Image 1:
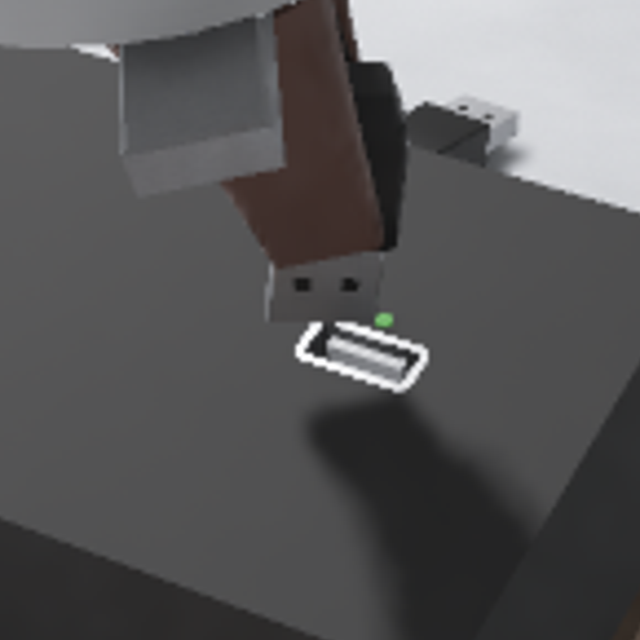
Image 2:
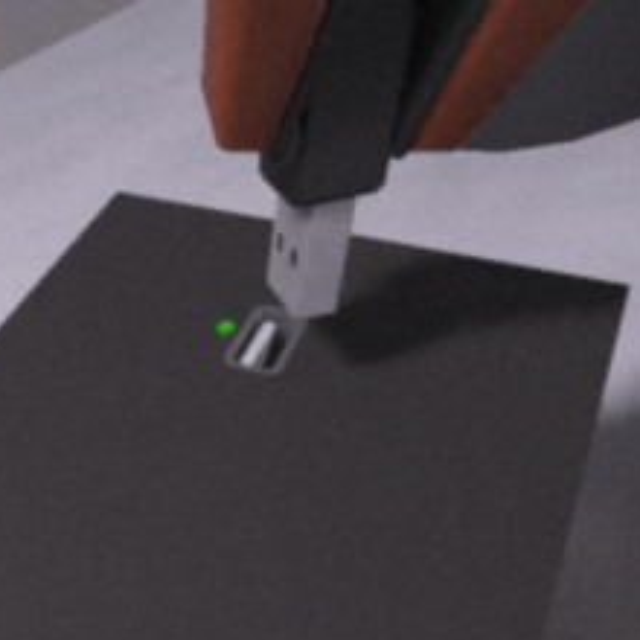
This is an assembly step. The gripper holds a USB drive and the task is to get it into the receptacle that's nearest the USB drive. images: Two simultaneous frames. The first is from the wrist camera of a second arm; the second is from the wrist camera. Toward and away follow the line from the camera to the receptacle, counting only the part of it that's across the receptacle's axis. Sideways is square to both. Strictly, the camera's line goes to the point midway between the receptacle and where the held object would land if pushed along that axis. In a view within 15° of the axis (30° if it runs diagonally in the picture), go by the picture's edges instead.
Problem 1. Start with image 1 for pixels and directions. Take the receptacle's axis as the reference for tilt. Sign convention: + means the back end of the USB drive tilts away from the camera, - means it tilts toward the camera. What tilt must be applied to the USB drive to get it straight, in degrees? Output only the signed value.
-6
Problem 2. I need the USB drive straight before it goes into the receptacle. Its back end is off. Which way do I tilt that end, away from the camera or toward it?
Toward the camera.
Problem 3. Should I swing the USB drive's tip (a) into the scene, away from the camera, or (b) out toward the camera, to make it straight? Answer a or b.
a
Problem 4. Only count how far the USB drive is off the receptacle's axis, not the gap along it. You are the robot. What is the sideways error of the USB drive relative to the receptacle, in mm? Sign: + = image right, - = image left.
-4.1 mm
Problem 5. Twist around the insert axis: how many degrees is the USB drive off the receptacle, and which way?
31°, counterclockwise
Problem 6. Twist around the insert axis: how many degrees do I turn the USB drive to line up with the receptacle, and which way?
31°, clockwise
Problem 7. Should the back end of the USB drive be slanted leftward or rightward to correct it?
It should be slanted leftward.
